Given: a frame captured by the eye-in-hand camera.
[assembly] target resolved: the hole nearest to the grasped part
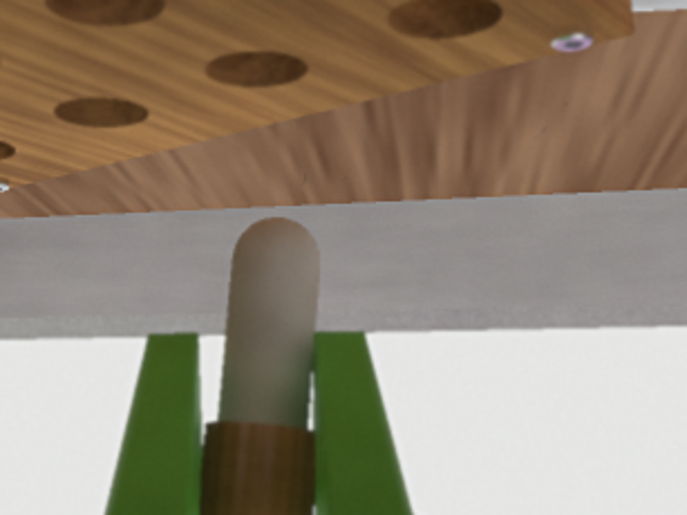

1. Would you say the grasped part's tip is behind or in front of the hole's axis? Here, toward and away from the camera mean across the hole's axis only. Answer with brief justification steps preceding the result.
Leading end at (280,219), hole at (256,69)
Gap along the axis ≈ 19.9 mm
Pushed straight in, it lands at (277,61)
Its miss has a component of 7.8 px toward the viewer
Scale that way ≈ 2.82 px/mm
Offset = 7.8 / 2.82 = 2.8 mm
=> in front
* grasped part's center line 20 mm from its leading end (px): (265,389)
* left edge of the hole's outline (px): (204,70)
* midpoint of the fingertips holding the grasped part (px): (257,401)
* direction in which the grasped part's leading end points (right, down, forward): [0.09, -0.96, 0.28]
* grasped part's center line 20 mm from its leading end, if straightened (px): (282,389)
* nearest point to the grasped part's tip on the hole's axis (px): (257,224)
